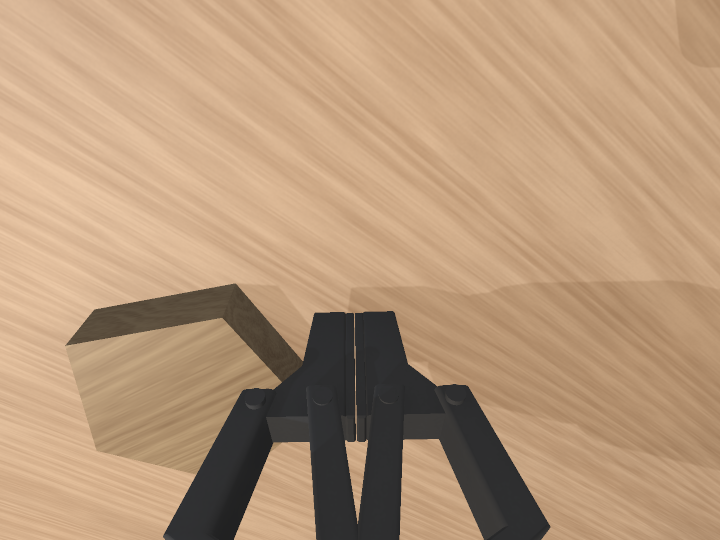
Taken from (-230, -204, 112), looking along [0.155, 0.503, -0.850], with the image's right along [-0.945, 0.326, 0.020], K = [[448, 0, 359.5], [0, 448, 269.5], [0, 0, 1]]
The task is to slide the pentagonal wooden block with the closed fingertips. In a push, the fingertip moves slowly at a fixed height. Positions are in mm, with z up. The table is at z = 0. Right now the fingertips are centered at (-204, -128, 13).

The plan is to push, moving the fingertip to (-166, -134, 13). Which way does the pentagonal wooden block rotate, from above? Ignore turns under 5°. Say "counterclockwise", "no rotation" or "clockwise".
counterclockwise
